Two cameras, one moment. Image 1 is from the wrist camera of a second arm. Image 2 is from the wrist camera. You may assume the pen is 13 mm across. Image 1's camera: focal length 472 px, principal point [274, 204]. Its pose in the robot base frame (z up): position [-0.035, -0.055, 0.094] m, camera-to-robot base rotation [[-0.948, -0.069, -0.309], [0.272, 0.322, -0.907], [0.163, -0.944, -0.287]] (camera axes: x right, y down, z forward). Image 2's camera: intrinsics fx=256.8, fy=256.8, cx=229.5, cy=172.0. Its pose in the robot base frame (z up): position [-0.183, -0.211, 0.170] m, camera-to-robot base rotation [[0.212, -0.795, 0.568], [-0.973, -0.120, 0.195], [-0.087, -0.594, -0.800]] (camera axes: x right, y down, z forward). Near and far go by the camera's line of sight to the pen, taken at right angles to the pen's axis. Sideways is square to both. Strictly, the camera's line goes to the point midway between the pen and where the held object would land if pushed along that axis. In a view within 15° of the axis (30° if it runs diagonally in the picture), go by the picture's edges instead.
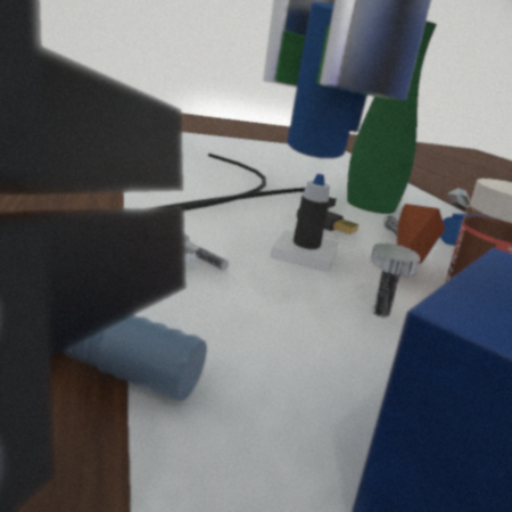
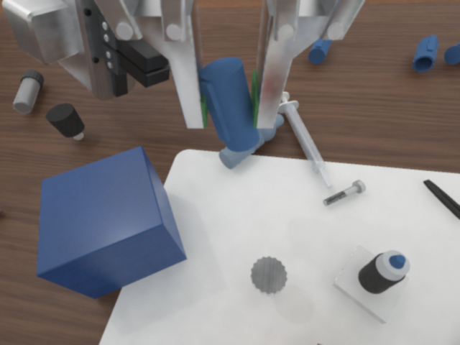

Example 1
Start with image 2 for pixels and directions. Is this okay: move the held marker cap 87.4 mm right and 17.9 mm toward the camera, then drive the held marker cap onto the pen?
Not yet. Swing the held marker cap's tail end 11° right, pivoting on its lower end. Then make that move, and push it straight on.
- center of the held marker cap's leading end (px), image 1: [315, 147]
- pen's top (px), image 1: [320, 174]
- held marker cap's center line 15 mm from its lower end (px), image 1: [325, 99]
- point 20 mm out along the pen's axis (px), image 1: [328, 135]
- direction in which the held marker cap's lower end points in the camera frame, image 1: [-0.15, 0.87, 0.47]
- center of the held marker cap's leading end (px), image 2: [242, 140]
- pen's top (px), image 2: [401, 258]
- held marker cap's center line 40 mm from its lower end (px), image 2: [221, 68]
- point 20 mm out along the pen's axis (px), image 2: [423, 242]
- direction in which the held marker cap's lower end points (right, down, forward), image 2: [0.26, 0.65, 0.71]
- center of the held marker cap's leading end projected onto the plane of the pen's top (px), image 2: [244, 171]
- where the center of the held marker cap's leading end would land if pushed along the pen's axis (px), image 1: [300, 229]
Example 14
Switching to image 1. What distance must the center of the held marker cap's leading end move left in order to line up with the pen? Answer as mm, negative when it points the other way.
-3.8
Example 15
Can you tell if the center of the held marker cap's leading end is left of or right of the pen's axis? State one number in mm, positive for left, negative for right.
3.8
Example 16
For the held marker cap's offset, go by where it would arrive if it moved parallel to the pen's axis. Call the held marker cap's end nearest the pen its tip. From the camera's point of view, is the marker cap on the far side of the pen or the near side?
The near side
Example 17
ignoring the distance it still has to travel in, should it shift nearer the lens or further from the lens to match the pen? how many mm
further from the lens, 89.2 mm
